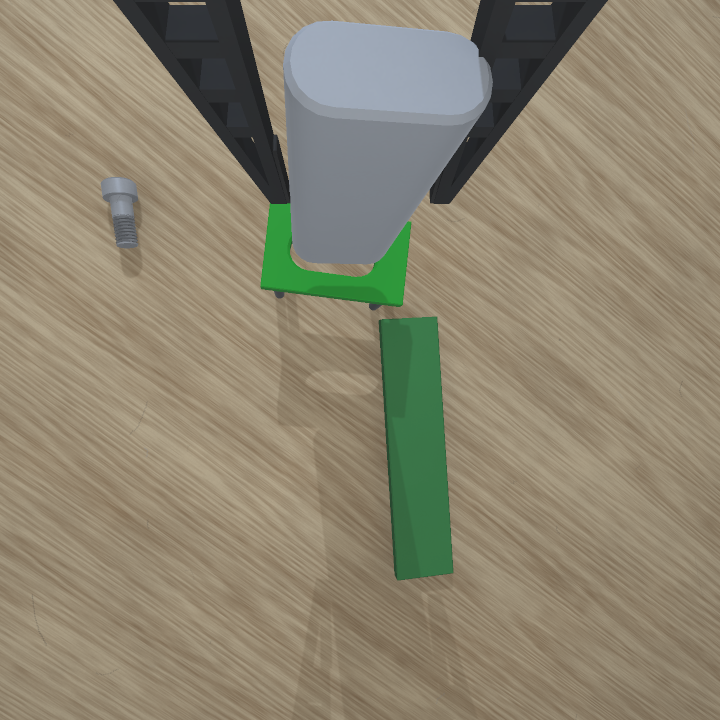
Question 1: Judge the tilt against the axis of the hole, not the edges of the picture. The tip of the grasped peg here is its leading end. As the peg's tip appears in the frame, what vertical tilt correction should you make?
Tip tilted up
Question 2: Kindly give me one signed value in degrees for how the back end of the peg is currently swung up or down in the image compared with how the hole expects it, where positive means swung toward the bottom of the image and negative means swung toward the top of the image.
-2°
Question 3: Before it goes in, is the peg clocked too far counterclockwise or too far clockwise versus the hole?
counterclockwise
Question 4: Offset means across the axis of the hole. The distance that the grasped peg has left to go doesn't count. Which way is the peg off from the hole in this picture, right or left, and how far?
Right, 1 mm
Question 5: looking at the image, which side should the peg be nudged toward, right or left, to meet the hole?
left
